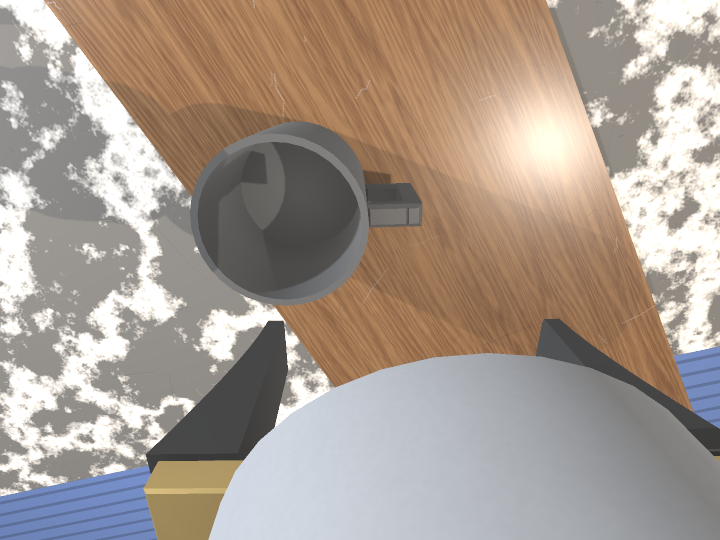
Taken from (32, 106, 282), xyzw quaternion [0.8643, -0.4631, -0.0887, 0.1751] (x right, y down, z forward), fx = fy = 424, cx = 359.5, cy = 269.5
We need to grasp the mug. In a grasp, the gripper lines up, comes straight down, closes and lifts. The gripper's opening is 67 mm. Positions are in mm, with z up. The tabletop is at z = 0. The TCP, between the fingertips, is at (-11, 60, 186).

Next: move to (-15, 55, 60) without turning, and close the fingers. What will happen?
It's held firmly, and lifts cleanly.

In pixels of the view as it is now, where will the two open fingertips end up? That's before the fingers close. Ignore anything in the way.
(326, 226) and (449, 226)

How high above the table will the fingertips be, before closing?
60 mm
